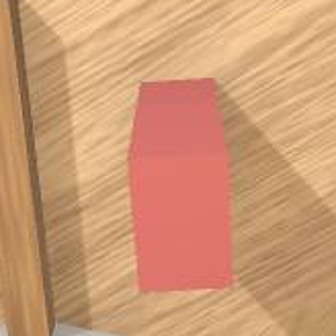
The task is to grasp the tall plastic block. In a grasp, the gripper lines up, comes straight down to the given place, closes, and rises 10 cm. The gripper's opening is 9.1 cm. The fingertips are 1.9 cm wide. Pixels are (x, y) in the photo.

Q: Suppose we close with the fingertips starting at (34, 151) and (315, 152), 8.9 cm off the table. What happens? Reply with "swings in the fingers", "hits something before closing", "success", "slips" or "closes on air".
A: success
